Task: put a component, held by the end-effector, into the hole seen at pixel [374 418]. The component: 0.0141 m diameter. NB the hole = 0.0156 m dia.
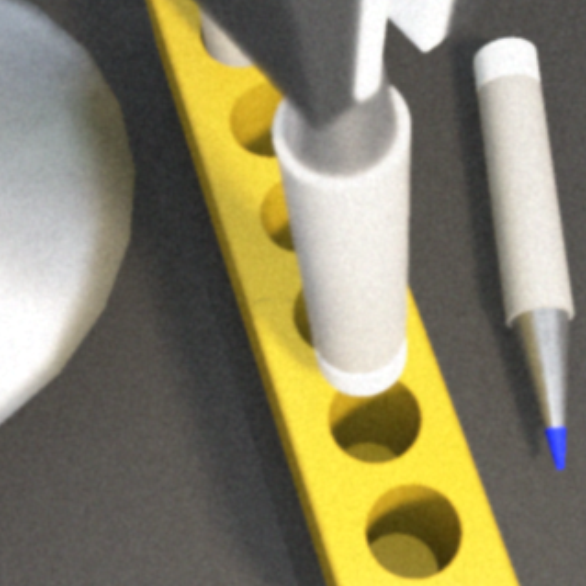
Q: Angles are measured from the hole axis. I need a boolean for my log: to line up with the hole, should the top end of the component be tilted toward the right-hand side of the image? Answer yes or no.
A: yes
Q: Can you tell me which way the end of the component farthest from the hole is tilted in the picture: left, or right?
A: Left
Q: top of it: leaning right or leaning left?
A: left
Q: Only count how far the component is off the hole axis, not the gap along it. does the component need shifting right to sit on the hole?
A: yes
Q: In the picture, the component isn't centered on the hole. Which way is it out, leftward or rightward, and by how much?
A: Leftward, 3.1 mm
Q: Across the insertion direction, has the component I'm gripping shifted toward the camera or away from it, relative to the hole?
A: It has shifted away from the camera.
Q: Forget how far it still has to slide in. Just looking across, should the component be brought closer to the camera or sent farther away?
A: closer
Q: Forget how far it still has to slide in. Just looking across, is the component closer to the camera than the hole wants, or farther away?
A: farther away
